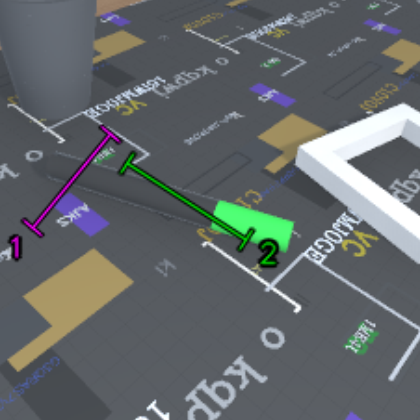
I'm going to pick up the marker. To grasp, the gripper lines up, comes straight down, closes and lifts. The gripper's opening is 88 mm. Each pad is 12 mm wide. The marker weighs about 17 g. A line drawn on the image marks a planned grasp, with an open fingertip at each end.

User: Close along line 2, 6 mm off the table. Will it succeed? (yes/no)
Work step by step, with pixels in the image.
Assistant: Open fingertips: (127, 163) and (246, 239)
Way in: a finger hits the marker at (255, 222).
Answer: no
